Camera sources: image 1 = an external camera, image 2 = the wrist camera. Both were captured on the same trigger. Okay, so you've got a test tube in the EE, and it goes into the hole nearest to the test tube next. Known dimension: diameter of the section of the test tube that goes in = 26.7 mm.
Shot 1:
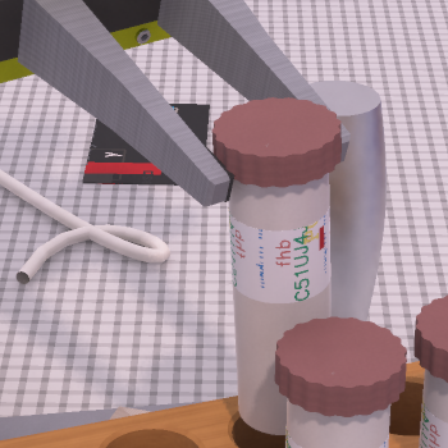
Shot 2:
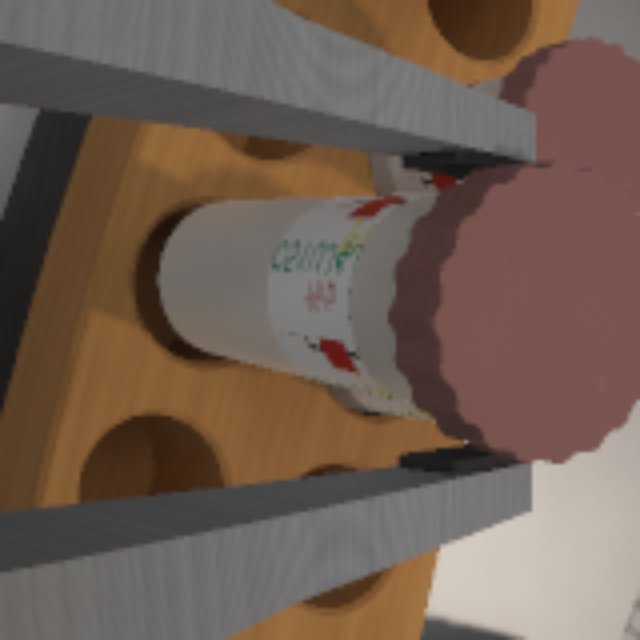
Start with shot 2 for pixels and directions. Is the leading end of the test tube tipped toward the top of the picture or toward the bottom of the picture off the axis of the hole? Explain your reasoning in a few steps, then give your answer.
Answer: Leading end at (226, 277)
50 mm back along its center line: (369, 293)
If it were straight, that would be at (370, 270)
The difference has a component of 22.8 px toward the bottom of the picture
At about 7.3 px/mm, that's 22.8 / 7.3 = 3.1 mm
Its rear end leans asin(3.1 / 50) = 4° that way, so its leading end points toward the top of the picture
Final answer: Up

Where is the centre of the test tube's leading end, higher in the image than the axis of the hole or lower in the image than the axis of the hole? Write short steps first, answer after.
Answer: Leading end at (226, 277), hole at (209, 283)
Gap along the axis ≈ 6.9 mm
Pushed straight in, it lands at (212, 278)
Its miss has a component of 4.5 px toward the top of the picture
Scale that way ≈ 5.61 px/mm
Offset = 4.5 / 5.61 = 0.8 mm
Final answer: Higher

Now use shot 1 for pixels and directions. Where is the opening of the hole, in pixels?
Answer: (281, 429)

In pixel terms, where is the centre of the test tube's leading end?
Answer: (285, 409)

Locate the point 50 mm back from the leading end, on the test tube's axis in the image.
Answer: (280, 260)

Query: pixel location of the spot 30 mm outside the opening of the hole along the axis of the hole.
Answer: (284, 341)

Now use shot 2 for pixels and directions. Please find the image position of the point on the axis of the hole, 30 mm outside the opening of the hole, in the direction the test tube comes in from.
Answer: (281, 280)

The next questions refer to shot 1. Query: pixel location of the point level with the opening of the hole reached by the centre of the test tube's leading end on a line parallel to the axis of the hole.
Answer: (284, 429)
